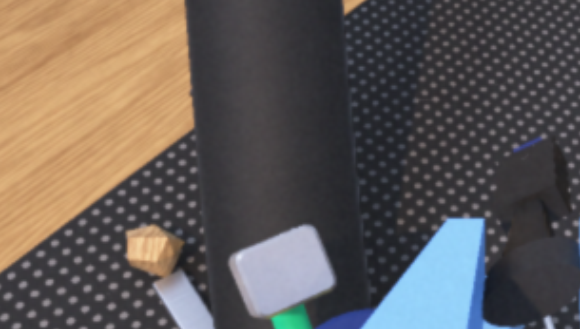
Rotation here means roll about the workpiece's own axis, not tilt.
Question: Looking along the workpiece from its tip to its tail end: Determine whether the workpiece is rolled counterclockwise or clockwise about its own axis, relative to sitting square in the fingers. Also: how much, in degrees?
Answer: clockwise, 25°
